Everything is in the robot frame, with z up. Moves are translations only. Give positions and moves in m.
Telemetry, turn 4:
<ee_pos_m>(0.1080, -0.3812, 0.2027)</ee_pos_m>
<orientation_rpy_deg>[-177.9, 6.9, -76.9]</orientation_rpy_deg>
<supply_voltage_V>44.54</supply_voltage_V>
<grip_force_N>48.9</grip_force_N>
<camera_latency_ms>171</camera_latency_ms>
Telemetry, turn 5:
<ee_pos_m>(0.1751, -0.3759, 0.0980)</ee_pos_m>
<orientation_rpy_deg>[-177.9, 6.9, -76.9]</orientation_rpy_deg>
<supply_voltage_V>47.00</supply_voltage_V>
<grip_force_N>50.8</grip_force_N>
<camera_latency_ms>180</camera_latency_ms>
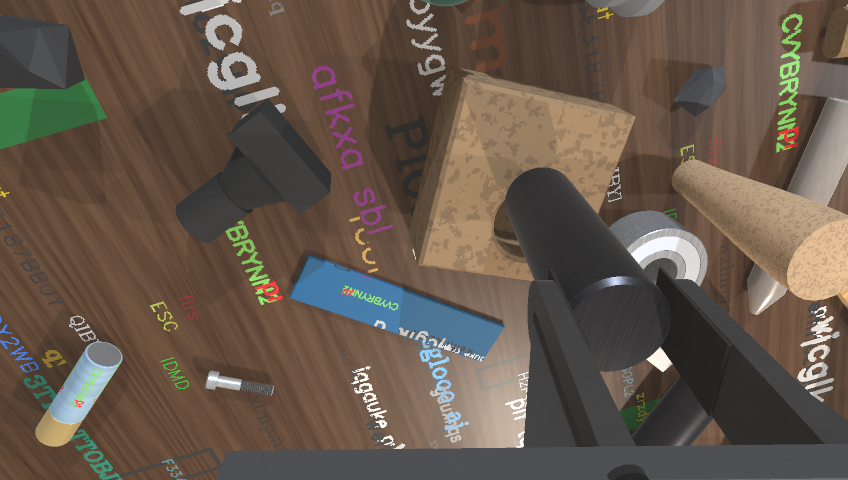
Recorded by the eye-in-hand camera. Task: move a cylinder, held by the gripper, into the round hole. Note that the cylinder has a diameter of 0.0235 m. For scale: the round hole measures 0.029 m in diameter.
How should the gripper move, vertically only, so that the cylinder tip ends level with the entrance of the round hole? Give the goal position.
(0.1751, -0.3759, 0.0906)

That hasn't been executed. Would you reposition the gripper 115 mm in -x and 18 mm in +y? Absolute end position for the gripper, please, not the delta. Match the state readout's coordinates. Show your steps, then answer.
Now at (0.1751, -0.3759, 0.0980)
Move by (-0.1150, 0.0180, 0.0000)
x: 0.1751 - 0.1150 = 0.0601
y: -0.3759 + 0.0180 = -0.3579
z: 0.0980 + 0.0000 = 0.0980
Answer: (0.0601, -0.3579, 0.0980)
